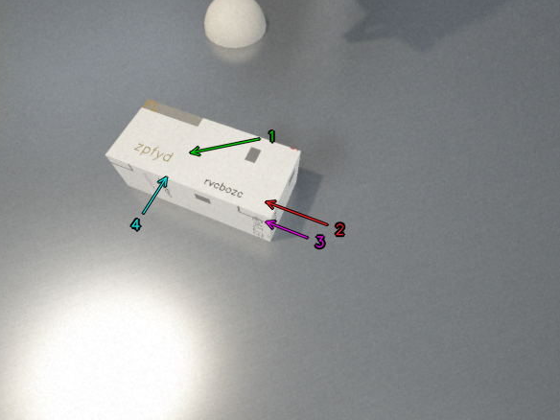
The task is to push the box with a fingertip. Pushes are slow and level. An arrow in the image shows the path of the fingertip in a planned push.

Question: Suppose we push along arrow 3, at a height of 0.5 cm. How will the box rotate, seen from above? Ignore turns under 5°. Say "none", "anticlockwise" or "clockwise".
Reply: none
